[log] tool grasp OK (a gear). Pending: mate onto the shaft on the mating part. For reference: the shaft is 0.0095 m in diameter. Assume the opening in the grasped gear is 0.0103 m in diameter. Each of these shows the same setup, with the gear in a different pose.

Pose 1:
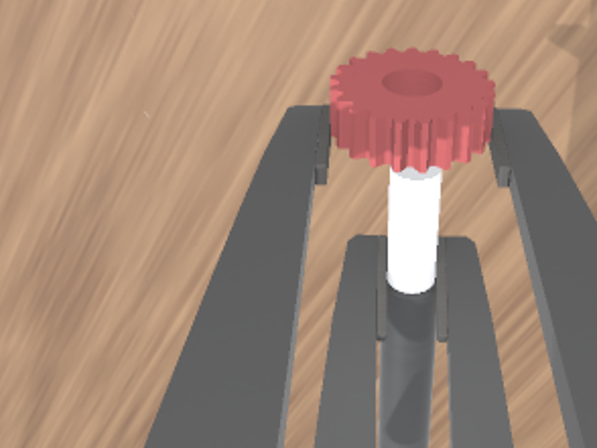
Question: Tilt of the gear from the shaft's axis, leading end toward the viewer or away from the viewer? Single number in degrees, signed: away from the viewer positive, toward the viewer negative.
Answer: 0

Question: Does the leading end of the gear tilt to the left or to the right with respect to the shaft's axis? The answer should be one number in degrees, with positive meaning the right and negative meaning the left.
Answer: 0
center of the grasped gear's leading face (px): (410, 128)

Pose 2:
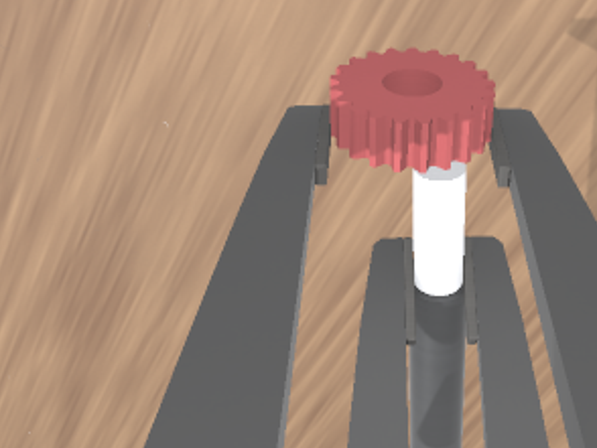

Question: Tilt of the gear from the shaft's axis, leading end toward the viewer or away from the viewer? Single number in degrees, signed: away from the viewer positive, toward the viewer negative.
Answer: 0

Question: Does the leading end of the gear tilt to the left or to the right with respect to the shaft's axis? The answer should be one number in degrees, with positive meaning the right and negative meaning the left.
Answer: -2
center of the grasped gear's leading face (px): (410, 128)

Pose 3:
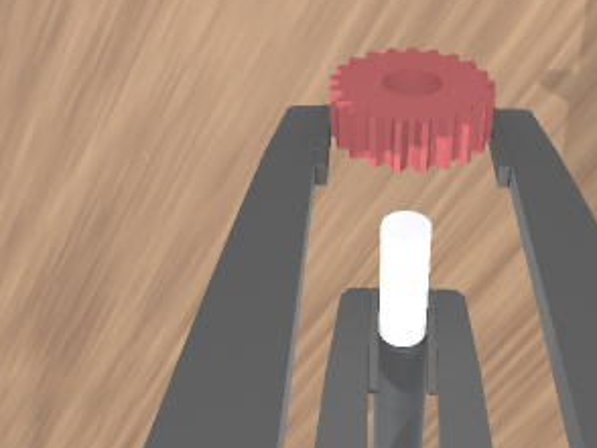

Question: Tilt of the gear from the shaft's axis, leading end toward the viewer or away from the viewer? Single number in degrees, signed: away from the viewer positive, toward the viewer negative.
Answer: 0

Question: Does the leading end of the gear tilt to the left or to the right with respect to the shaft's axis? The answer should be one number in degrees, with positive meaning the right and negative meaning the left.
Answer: 0
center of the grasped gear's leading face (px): (410, 128)

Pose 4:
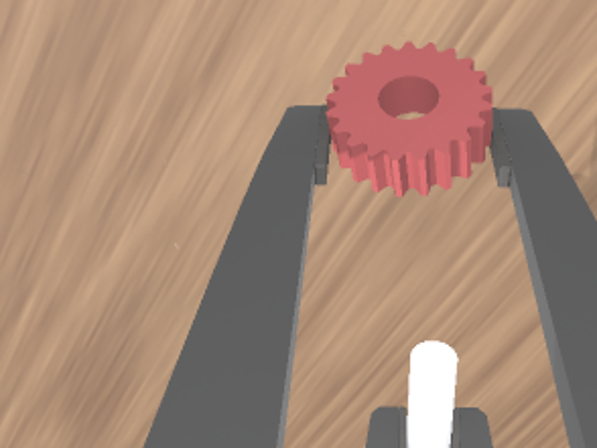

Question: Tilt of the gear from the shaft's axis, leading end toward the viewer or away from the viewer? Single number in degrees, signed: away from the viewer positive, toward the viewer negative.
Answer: 17

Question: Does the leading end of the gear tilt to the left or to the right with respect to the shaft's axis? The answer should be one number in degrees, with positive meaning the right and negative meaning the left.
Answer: 5
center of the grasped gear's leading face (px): (412, 133)
